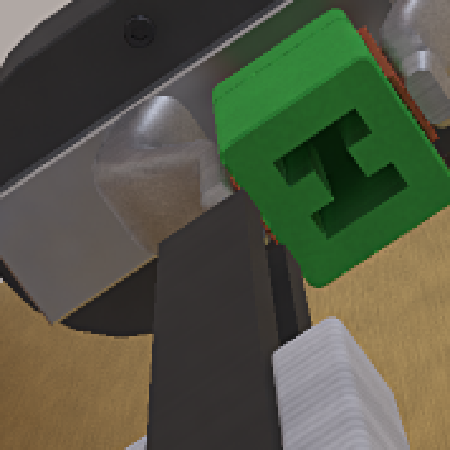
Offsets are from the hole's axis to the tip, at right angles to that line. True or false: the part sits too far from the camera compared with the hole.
True
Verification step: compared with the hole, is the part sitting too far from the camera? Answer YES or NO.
YES
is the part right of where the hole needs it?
no
